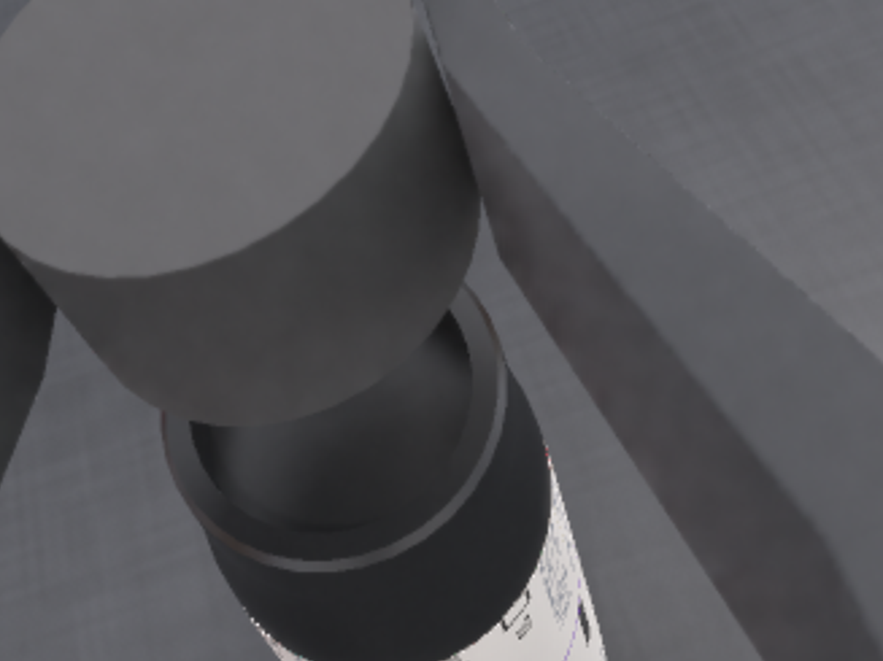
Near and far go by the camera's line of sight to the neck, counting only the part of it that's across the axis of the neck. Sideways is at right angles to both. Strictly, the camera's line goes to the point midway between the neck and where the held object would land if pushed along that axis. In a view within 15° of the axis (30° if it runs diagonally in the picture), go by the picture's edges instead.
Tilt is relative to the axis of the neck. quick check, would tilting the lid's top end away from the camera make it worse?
yes
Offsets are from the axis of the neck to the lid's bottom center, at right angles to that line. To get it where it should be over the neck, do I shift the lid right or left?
left
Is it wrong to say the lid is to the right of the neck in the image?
No
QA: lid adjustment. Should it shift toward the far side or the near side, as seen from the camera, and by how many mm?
Near side, 2.7 mm
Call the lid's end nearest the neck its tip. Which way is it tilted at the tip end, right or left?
right
